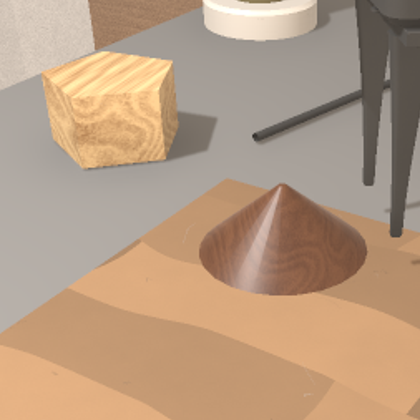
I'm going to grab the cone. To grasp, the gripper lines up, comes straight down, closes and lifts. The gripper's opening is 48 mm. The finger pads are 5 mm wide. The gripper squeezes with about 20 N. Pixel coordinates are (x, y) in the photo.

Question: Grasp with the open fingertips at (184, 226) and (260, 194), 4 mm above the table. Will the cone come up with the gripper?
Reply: No
